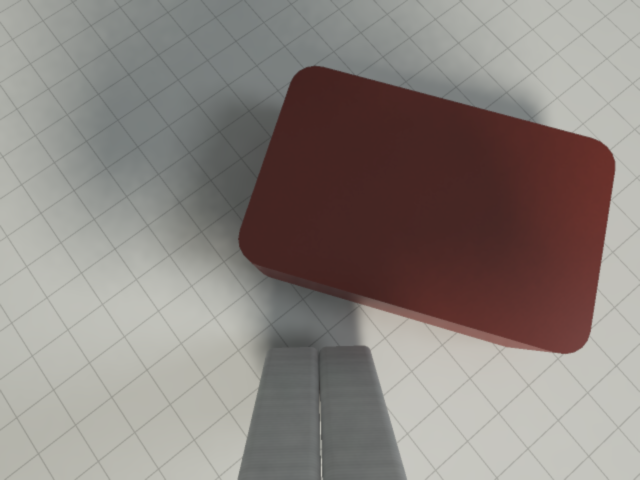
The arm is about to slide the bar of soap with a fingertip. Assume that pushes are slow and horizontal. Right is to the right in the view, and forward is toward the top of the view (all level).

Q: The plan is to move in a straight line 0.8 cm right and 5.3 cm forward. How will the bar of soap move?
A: It slides, and turns clockwise by about 35° (seen from above).

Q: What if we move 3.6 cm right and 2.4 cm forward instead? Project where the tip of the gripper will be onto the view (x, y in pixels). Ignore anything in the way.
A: [458, 287]
